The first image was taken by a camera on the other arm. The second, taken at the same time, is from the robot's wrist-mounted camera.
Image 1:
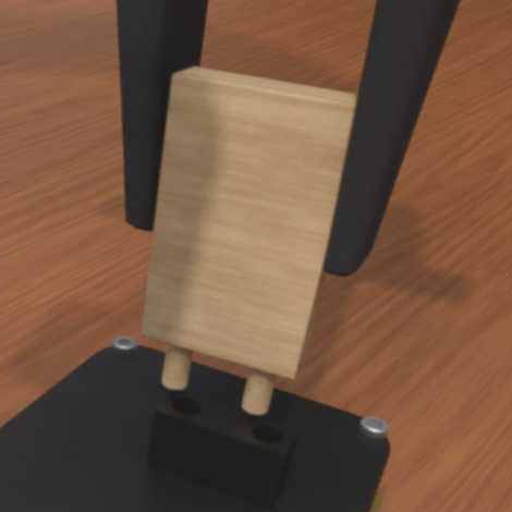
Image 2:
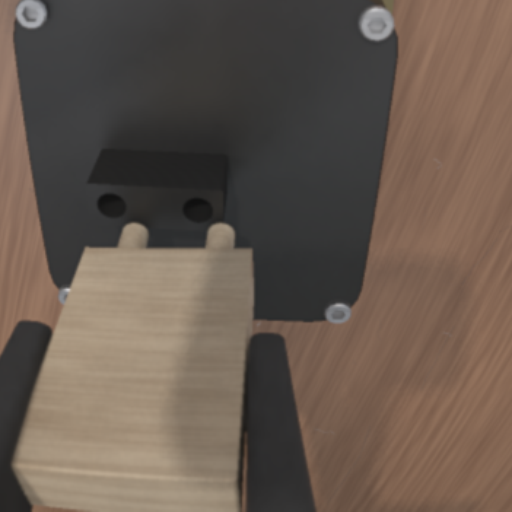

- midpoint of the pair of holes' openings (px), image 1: [226, 419]
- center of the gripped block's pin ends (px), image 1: [213, 397]
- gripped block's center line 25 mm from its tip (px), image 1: [233, 289]
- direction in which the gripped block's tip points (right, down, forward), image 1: [-0.10, 0.85, 0.52]
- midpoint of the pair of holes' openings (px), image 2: [154, 208]
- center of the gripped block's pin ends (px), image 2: [178, 232]
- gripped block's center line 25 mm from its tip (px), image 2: [160, 315]
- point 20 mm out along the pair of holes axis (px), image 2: [137, 271]
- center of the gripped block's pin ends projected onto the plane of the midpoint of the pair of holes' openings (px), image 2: [179, 229]
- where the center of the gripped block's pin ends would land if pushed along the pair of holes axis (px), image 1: [212, 401]

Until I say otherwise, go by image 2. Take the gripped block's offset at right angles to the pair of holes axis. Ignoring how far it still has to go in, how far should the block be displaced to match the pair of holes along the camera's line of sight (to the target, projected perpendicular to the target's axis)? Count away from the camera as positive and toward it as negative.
-3.9 mm

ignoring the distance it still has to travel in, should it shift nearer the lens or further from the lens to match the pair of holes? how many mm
nearer the lens, 3.9 mm

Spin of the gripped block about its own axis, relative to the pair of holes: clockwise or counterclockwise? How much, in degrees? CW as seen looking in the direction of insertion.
counterclockwise, 4°

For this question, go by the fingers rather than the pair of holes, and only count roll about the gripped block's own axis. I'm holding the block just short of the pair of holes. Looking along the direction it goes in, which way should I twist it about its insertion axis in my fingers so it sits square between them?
Clockwise

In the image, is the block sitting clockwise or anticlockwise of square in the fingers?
anticlockwise
